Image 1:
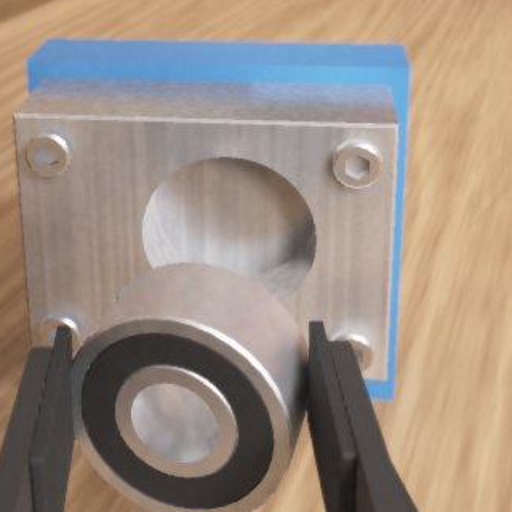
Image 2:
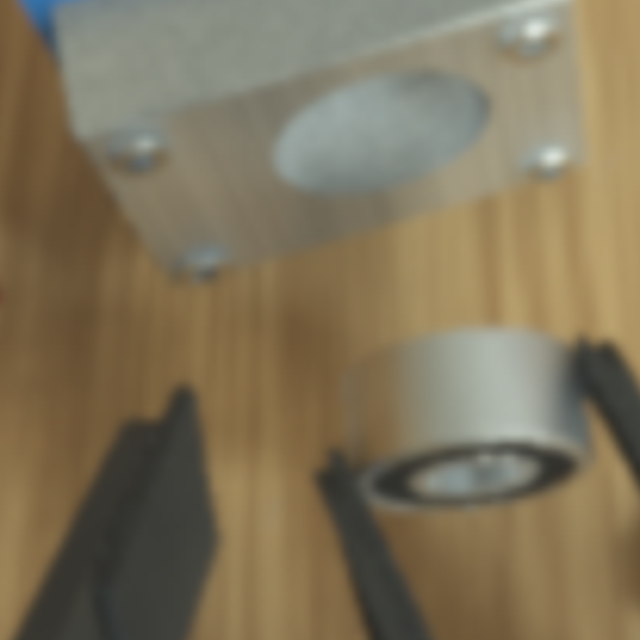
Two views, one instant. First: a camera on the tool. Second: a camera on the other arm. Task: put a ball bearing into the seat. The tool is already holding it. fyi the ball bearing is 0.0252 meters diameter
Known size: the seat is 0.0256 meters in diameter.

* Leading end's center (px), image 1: (205, 360)
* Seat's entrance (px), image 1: (228, 238)
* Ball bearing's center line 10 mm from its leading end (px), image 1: (178, 413)
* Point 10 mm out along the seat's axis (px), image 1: (221, 272)
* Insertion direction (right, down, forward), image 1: [0.14, -0.29, 0.95]
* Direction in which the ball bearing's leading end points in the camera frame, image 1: [0.31, -0.28, 0.91]
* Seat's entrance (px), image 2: (384, 135)
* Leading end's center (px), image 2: (460, 374)
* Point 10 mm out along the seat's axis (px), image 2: (407, 210)
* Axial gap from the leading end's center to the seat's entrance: 30.6 mm
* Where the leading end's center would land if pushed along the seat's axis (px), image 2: (385, 135)
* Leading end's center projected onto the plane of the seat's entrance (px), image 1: (229, 238)

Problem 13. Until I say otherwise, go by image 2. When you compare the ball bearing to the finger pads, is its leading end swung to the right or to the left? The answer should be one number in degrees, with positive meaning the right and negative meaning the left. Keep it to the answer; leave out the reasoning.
17.8

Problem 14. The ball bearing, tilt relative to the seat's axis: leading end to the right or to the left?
Right

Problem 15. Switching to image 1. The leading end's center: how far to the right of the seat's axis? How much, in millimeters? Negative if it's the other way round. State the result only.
0.1
